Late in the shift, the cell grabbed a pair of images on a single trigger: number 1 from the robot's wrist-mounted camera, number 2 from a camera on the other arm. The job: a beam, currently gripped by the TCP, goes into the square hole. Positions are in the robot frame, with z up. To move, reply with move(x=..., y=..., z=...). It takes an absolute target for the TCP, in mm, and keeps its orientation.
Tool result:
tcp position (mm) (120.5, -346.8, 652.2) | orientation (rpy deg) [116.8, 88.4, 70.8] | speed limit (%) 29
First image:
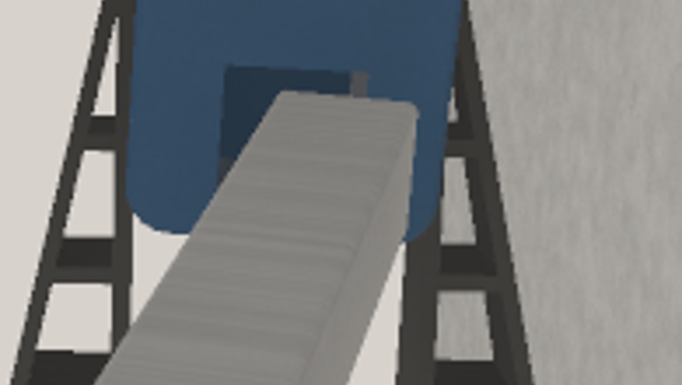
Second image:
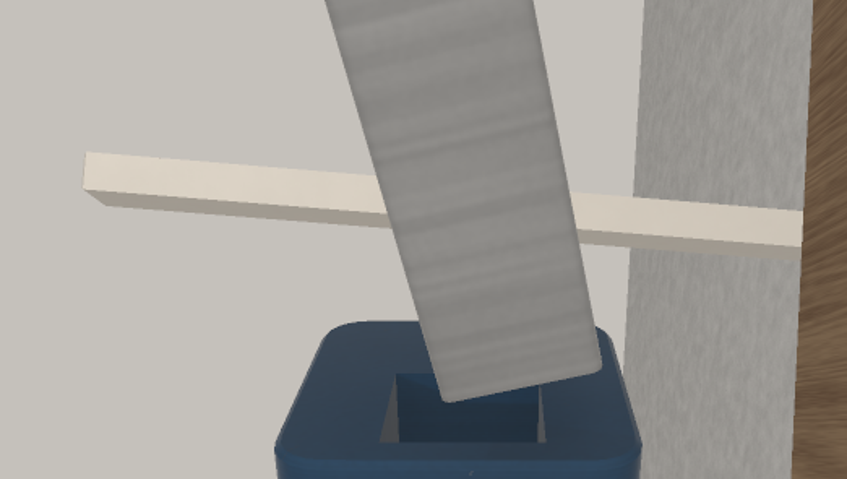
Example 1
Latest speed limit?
29%
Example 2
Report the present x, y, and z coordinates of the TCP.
(120.5, -346.8, 652.2)
